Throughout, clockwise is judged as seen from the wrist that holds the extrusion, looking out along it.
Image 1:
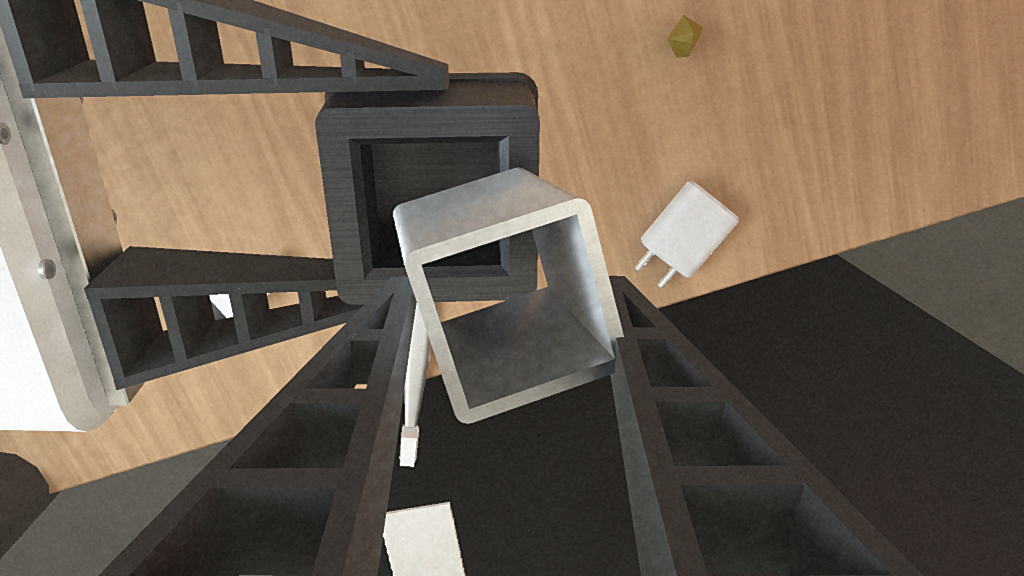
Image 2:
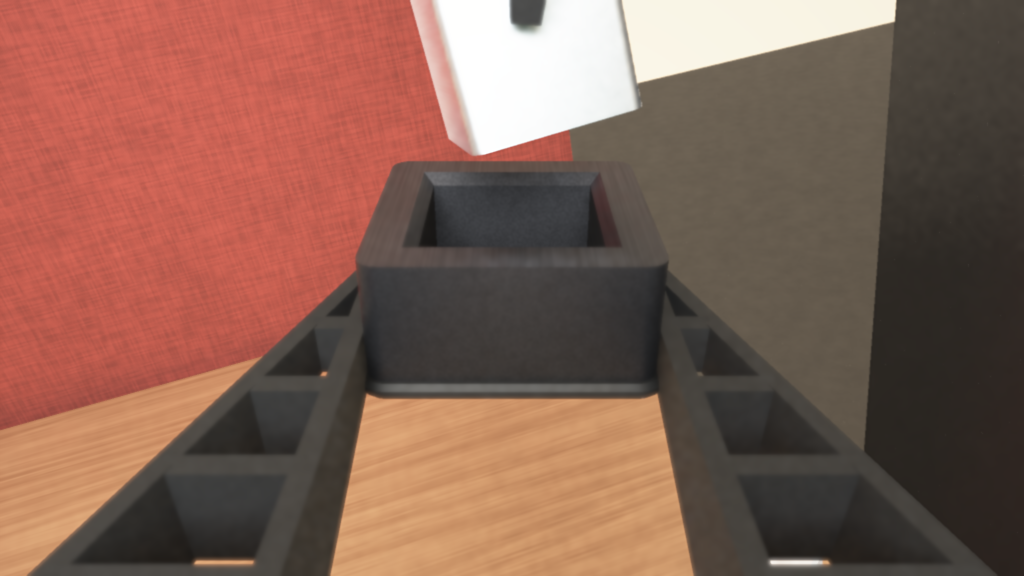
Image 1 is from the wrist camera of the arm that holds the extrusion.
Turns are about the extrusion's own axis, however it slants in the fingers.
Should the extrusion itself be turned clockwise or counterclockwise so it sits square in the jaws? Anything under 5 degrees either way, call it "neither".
clockwise
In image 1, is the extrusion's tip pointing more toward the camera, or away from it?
away
